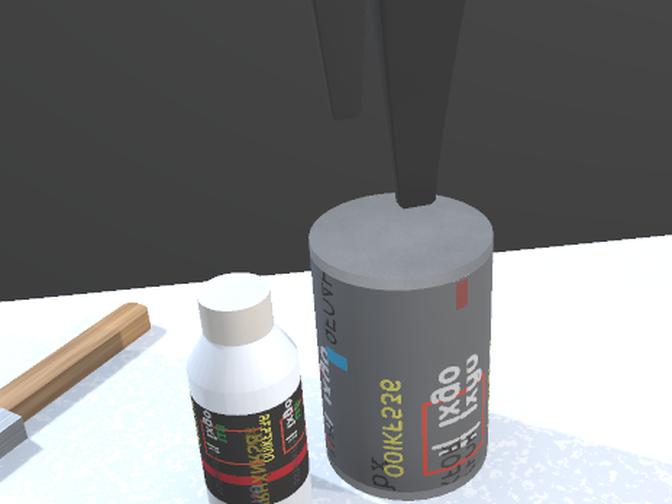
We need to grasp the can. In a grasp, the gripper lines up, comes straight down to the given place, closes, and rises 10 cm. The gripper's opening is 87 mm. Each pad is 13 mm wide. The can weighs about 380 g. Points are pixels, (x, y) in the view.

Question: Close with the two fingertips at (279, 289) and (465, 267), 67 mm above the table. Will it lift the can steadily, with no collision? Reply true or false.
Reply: false
